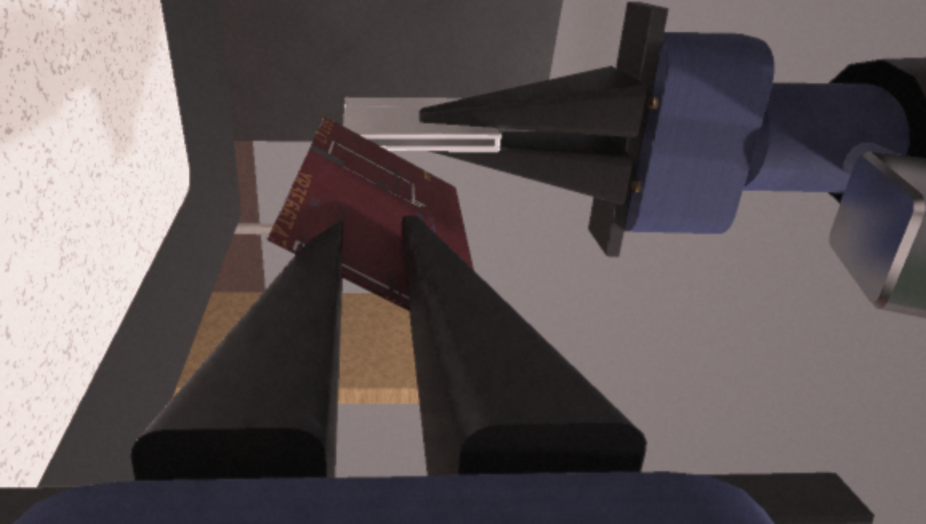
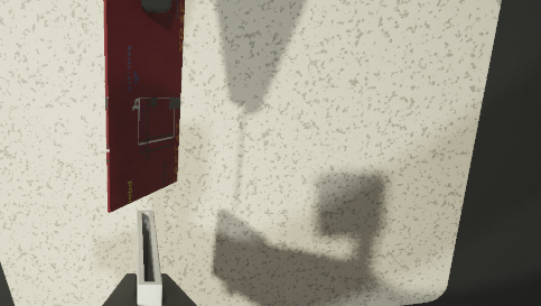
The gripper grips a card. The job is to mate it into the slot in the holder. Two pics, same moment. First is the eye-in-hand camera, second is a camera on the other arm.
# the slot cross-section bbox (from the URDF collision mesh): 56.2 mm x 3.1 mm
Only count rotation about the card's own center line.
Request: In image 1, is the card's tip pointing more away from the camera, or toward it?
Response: Away
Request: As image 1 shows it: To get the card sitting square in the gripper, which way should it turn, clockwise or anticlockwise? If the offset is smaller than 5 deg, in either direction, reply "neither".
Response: Anticlockwise
